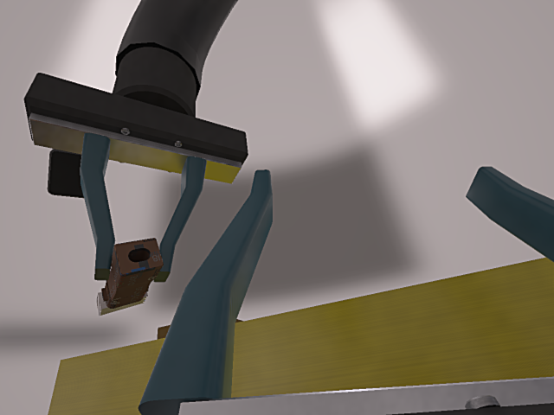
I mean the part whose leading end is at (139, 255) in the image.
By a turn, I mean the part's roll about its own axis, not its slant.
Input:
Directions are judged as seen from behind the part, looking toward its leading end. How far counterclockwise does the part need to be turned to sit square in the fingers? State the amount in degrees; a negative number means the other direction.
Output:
19

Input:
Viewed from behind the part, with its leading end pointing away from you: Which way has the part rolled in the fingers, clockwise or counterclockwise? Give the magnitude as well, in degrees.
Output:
Clockwise, 19°
